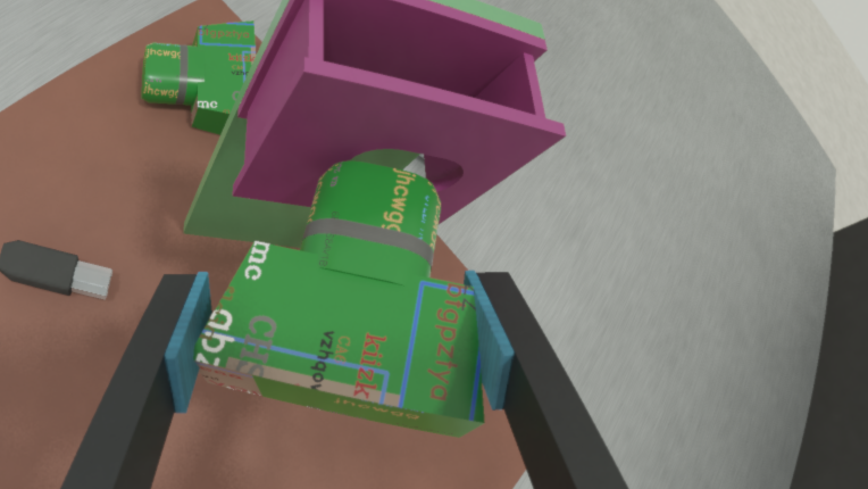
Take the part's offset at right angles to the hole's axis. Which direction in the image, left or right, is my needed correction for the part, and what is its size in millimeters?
Right, 6 mm
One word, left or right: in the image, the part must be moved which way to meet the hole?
right
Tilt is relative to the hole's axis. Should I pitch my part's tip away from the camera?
No.
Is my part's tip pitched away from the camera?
Yes.
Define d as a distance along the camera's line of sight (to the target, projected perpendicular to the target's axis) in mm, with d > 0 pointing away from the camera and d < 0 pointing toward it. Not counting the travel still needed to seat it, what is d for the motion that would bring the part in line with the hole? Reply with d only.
3
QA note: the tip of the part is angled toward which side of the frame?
Right
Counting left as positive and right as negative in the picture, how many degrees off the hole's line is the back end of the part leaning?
12°
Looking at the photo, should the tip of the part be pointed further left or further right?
It should be pointed further left.
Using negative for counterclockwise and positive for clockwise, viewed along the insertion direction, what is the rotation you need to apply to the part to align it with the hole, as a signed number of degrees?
+21°
